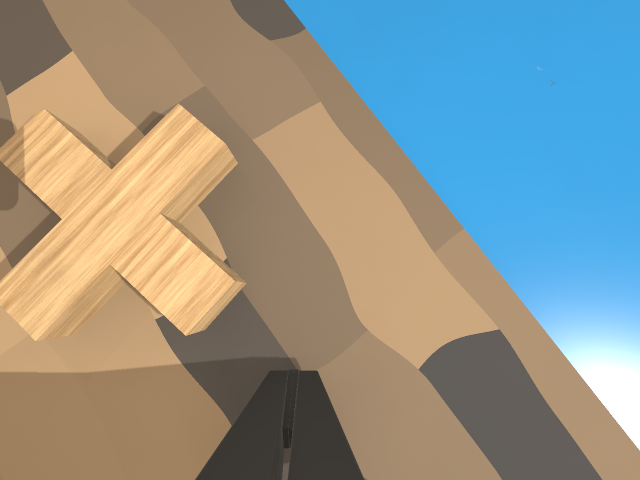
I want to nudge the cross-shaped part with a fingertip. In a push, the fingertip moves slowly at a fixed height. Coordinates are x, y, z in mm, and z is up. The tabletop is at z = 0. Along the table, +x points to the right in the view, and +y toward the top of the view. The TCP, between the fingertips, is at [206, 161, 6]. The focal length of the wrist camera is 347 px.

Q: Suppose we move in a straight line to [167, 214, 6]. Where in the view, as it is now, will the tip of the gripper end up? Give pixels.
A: [200, 239]

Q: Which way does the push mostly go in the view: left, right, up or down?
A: up

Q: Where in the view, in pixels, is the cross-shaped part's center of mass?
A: [125, 221]

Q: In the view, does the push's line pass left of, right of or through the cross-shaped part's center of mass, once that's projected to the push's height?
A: Right of it

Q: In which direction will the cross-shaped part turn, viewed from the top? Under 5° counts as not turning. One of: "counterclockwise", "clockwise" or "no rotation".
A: counterclockwise

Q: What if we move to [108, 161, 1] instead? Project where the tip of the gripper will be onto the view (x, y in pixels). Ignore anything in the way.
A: [51, 375]
